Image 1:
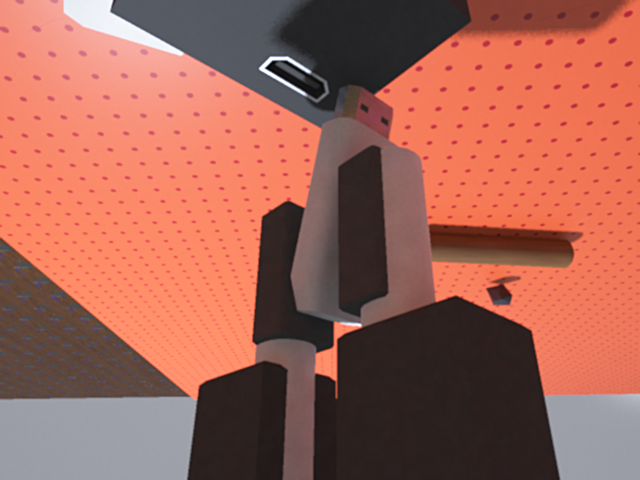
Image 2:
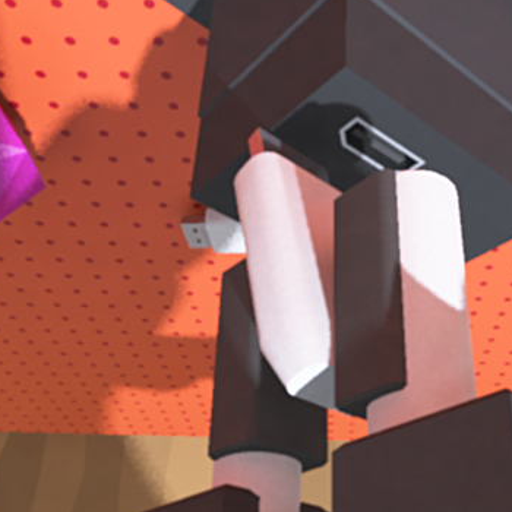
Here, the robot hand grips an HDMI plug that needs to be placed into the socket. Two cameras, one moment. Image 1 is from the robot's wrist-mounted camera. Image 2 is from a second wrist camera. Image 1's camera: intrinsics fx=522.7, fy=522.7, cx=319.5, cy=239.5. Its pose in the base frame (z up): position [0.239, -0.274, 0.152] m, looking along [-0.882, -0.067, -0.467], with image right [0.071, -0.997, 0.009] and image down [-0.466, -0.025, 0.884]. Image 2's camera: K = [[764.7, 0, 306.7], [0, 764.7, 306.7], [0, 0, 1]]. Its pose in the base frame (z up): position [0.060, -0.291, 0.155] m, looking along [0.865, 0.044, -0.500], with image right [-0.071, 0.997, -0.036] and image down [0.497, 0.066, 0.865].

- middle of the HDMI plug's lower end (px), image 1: (370, 99)
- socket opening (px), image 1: (298, 78)
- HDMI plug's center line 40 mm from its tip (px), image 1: (337, 280)
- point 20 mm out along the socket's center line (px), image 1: (297, 153)
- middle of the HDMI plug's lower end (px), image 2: (284, 157)
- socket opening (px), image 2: (378, 150)
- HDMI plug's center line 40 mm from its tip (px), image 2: (329, 345)
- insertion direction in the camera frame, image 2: [0.04, -0.87, 0.50]
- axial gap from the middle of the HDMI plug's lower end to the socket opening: 4.2 mm
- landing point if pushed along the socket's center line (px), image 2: (285, 137)
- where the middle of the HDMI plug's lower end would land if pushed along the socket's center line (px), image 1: (369, 85)

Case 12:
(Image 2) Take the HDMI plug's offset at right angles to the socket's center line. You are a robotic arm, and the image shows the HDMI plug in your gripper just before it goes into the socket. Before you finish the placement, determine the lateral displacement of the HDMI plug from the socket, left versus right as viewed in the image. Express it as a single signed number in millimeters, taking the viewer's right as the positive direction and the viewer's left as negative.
-15.4 mm

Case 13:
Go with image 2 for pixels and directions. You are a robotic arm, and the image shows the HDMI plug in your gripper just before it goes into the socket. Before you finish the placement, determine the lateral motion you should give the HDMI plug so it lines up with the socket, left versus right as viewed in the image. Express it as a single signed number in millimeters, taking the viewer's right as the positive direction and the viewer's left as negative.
+15.4 mm

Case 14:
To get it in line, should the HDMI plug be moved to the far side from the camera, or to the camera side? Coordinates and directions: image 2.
To the far side from the camera, 2.5 mm.

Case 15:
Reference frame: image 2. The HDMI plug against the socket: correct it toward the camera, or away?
away

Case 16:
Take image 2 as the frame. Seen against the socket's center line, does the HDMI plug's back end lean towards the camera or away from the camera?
towards

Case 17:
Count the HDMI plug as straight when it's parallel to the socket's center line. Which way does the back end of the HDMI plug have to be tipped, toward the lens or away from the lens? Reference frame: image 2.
Away from the lens

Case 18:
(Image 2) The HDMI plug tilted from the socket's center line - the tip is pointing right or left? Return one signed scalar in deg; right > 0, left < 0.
-11

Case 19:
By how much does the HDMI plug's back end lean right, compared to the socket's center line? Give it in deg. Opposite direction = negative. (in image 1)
-12
